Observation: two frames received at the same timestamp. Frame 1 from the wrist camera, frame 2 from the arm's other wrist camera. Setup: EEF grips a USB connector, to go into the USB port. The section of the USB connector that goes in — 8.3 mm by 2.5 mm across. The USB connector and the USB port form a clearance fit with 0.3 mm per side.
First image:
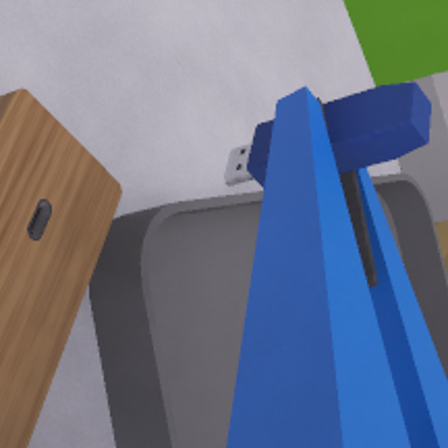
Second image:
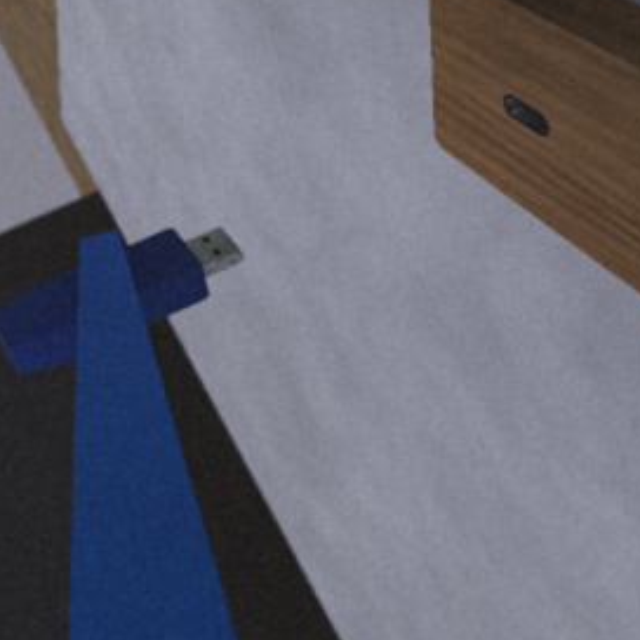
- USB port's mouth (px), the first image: [39, 219]
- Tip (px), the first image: [230, 167]
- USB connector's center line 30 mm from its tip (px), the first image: [374, 125]
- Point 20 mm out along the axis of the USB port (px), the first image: [108, 202]
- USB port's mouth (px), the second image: [525, 115]
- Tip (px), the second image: [232, 243]
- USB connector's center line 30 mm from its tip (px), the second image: [54, 321]
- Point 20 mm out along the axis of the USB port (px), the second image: [411, 165]
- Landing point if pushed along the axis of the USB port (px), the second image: [522, 114]
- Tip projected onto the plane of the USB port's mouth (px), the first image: [40, 216]
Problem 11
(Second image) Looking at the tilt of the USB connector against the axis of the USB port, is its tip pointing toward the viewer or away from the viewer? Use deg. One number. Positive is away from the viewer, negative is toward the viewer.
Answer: -1
